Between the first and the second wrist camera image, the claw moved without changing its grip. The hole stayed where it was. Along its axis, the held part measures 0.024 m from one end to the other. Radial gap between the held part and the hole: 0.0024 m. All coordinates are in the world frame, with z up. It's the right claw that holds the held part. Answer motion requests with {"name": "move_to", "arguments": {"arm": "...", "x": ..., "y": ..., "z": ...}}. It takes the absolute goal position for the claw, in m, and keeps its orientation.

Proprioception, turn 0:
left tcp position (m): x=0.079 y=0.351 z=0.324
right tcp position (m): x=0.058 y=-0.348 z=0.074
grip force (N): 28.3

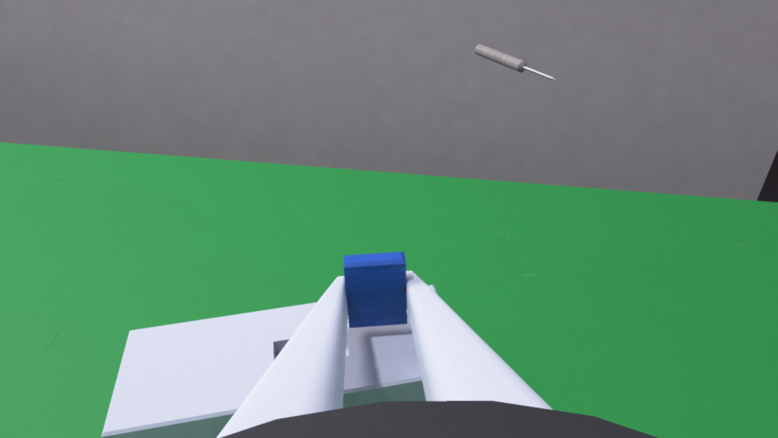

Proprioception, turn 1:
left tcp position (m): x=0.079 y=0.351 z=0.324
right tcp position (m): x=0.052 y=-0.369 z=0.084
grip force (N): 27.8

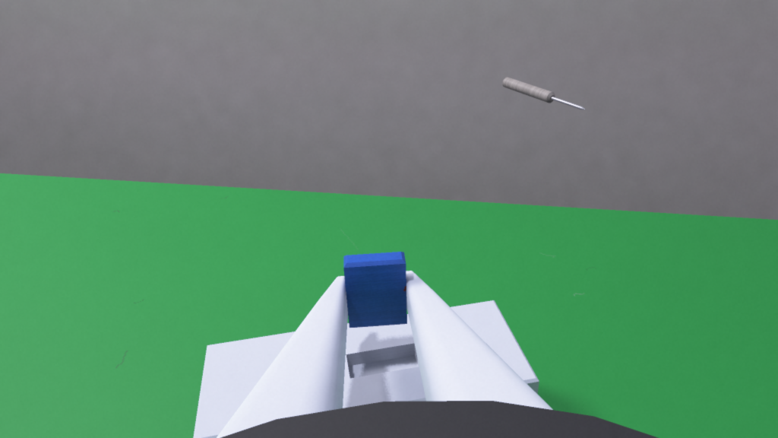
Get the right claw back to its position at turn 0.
{"name": "move_to", "arguments": {"arm": "right", "x": 0.058, "y": -0.348, "z": 0.074}}

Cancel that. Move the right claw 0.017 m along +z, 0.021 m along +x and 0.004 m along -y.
{"name": "move_to", "arguments": {"arm": "right", "x": 0.073, "y": -0.373, "z": 0.101}}

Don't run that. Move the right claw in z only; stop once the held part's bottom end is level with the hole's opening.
{"name": "move_to", "arguments": {"arm": "right", "x": 0.052, "y": -0.369, "z": 0.071}}
